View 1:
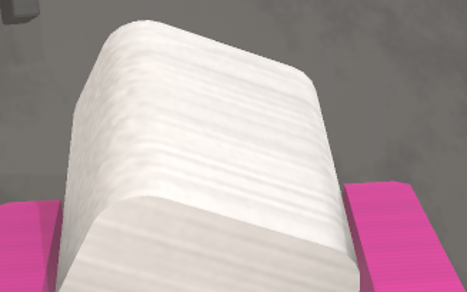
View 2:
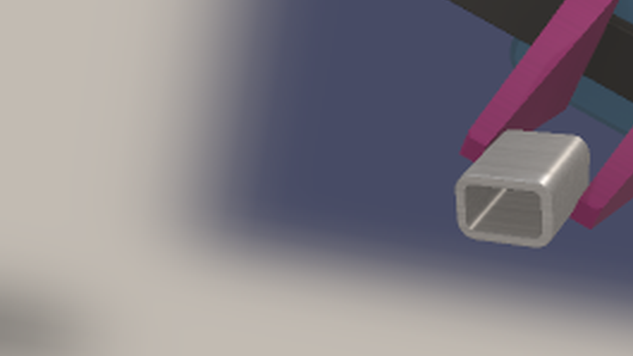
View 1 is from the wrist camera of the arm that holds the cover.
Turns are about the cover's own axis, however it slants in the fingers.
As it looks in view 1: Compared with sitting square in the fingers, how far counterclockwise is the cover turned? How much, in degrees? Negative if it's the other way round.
-25
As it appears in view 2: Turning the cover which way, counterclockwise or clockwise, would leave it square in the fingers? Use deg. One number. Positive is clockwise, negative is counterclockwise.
25
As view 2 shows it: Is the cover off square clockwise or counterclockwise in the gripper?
Counterclockwise
